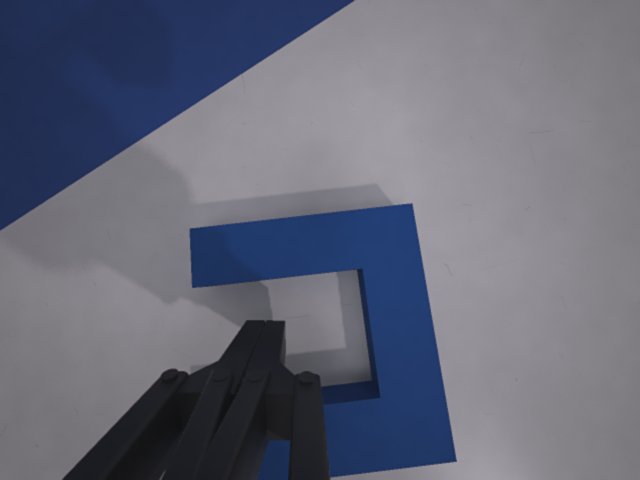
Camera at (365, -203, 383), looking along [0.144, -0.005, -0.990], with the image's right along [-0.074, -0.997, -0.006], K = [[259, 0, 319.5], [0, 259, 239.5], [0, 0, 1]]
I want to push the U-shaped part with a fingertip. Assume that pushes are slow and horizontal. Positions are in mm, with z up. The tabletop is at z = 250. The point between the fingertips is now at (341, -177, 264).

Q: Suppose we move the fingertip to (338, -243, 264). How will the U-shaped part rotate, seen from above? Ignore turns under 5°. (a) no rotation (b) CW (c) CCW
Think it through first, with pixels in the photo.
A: The push goes from (266, 336) to (415, 332).
In the photo, it goes mostly right.
The center of mass is at (331, 331).
The push's line passes through the center of mass.
Pushing right, through the center of mass, slides it with almost no turn.
Answer: a
